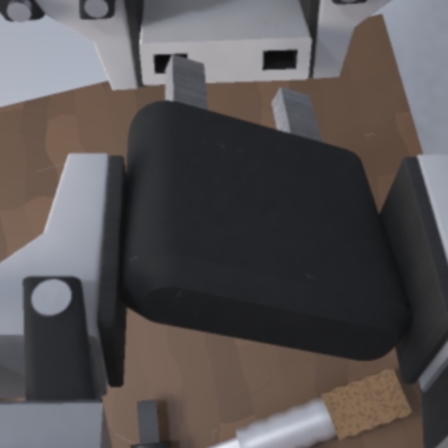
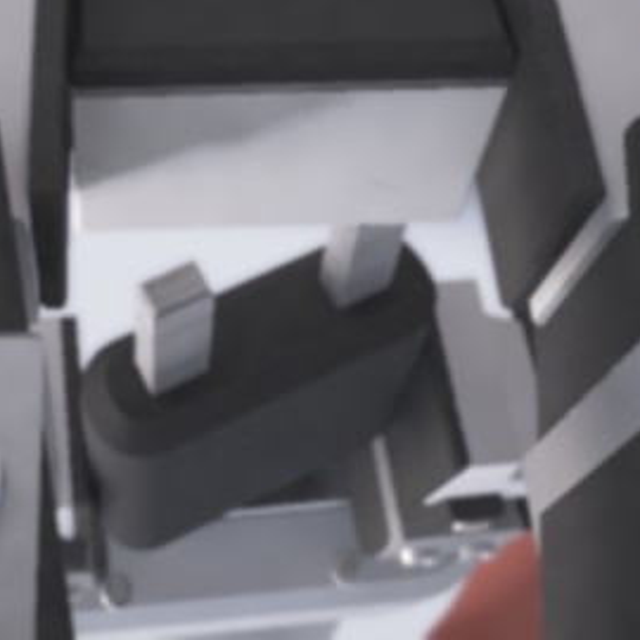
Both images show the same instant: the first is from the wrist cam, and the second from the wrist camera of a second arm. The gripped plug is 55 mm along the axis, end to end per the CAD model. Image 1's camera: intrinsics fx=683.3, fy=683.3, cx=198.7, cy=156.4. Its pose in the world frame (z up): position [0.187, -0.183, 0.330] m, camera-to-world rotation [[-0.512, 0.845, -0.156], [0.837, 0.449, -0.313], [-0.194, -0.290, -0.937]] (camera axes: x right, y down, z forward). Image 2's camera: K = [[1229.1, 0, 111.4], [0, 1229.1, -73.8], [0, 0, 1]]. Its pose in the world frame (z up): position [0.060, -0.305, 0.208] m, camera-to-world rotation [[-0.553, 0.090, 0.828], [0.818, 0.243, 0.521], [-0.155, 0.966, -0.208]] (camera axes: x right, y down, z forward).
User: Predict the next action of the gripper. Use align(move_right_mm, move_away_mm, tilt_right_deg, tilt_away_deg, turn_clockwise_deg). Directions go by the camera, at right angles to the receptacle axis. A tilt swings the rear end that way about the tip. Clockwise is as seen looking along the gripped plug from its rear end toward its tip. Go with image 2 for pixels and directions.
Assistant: align(-2.2, 0.5, -1, -2, -23)
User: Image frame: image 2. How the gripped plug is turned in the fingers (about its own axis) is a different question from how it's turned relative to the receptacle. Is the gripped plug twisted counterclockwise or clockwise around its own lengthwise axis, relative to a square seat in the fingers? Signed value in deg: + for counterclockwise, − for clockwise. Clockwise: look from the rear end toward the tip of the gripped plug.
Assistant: -19
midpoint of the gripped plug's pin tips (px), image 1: (238, 81)
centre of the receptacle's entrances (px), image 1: (225, 61)
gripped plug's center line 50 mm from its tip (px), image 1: (269, 296)
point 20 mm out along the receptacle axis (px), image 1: (231, 120)
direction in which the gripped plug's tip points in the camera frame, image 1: [-0.04, -0.67, 0.75]
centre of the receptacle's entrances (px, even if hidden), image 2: (262, 179)
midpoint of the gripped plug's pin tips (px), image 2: (277, 241)
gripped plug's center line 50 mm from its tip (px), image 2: (247, 436)
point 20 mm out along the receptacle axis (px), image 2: (246, 288)
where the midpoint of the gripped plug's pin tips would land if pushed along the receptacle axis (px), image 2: (286, 188)
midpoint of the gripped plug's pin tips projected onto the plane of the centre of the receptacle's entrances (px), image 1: (235, 57)
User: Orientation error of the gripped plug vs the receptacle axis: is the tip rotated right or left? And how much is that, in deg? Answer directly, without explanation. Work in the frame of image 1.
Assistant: left, 1°
